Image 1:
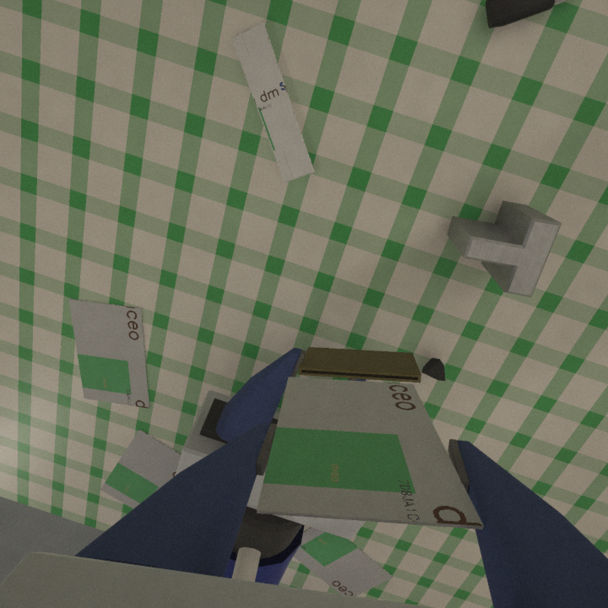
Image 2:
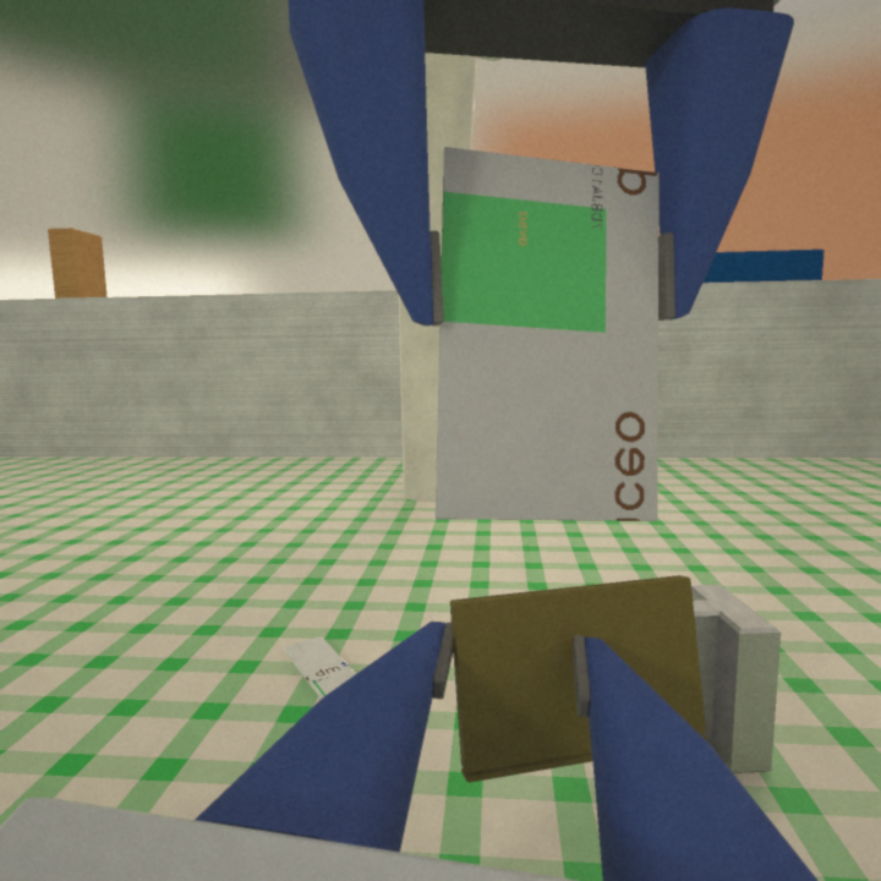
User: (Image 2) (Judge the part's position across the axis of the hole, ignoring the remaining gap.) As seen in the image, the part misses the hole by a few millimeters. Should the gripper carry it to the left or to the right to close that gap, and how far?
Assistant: To the right, 4.1 mm
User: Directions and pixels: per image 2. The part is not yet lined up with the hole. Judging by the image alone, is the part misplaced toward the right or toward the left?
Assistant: Toward the left
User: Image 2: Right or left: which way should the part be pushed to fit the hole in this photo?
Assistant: It should be pushed to the right.
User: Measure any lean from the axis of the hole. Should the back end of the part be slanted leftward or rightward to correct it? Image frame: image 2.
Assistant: It should be slanted leftward.
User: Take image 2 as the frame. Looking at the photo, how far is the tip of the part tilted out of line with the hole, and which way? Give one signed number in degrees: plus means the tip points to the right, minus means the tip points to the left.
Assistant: -6°
